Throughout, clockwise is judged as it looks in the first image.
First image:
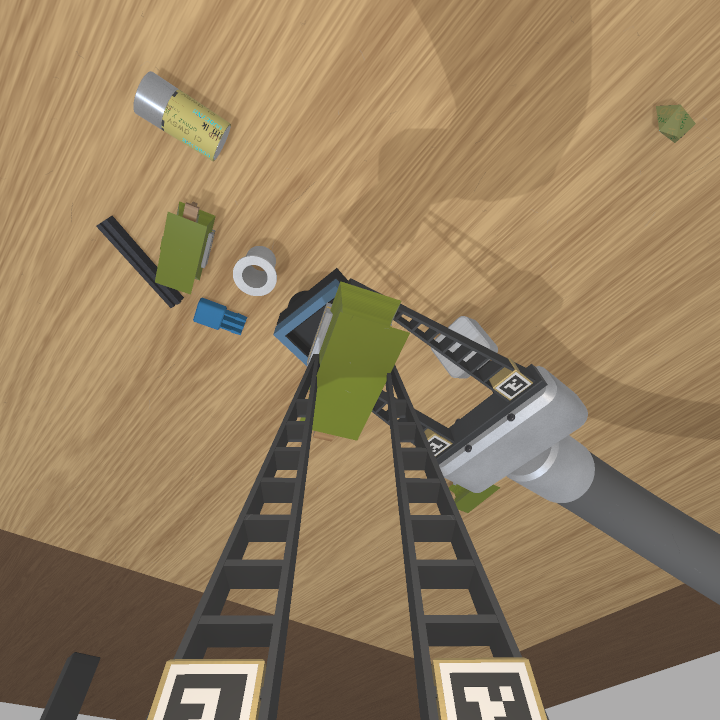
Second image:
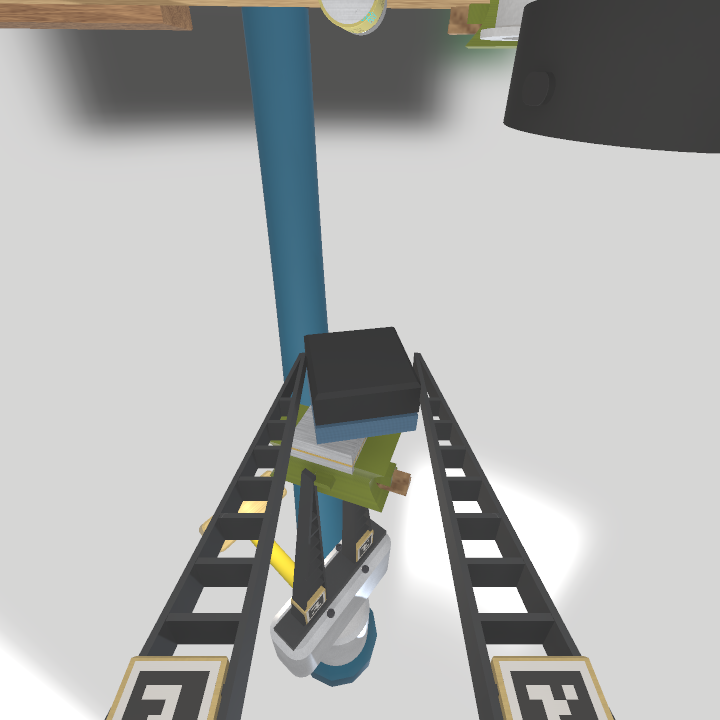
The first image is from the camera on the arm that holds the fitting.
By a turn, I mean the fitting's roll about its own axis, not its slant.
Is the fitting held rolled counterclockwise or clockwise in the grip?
clockwise

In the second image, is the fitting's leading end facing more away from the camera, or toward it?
toward
